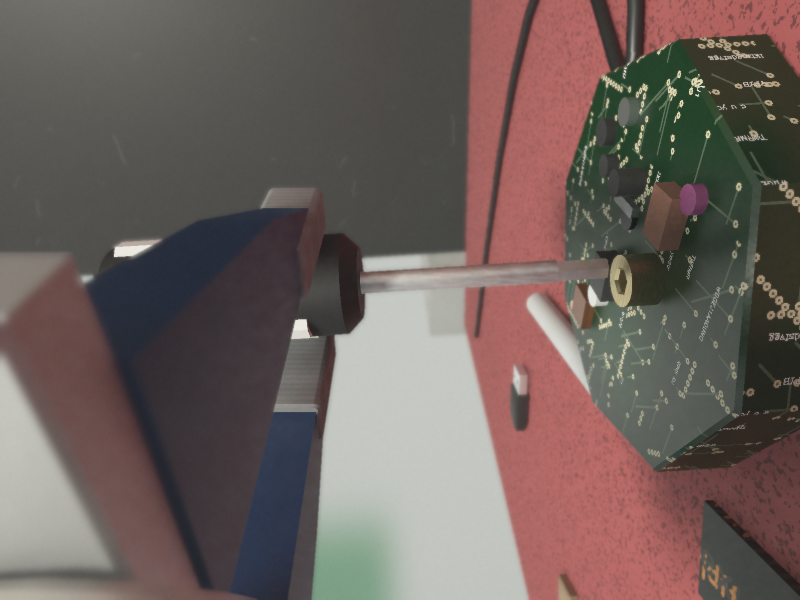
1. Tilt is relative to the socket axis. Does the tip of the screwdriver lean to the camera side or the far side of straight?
It leans to the camera side, by 3°.

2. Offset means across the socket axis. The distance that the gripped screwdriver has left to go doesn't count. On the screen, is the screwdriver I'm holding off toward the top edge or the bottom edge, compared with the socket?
top

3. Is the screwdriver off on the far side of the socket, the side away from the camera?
Yes
